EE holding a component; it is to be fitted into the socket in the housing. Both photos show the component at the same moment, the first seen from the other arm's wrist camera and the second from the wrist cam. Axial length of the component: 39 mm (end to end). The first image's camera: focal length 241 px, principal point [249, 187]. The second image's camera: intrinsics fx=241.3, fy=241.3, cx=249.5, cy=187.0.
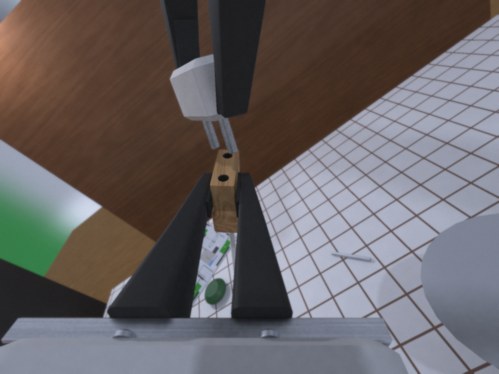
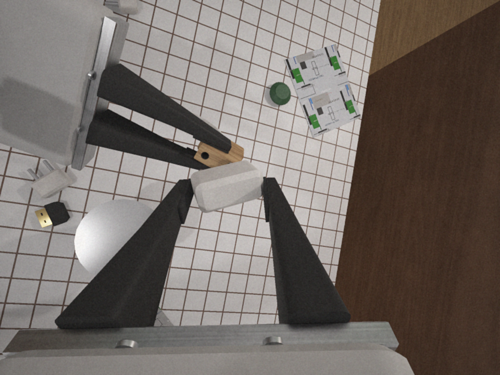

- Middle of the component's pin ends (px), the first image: [224, 149]
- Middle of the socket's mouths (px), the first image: [225, 166]
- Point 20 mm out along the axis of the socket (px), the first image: [222, 131]
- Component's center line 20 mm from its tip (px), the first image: [210, 108]
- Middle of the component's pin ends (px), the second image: [215, 168]
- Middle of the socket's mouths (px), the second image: [217, 162]
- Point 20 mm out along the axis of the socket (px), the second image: [213, 176]
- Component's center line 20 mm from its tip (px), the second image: [223, 179]
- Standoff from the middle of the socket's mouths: 9.9 mm
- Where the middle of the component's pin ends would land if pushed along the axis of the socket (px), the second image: [217, 162]
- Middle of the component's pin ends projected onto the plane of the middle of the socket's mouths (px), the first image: [225, 166]
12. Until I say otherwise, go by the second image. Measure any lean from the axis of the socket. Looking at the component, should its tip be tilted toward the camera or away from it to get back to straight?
toward
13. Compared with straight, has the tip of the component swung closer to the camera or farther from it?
farther
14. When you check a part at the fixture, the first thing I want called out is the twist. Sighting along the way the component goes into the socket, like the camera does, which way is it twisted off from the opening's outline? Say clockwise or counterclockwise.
counterclockwise
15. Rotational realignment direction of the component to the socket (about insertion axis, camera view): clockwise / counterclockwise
clockwise
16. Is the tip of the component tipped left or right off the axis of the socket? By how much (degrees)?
18° left
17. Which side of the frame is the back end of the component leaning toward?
Right
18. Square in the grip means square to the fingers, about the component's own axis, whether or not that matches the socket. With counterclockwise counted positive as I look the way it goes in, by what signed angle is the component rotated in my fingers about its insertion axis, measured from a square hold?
6°
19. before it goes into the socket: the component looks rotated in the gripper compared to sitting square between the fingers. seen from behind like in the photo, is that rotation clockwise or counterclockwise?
counterclockwise
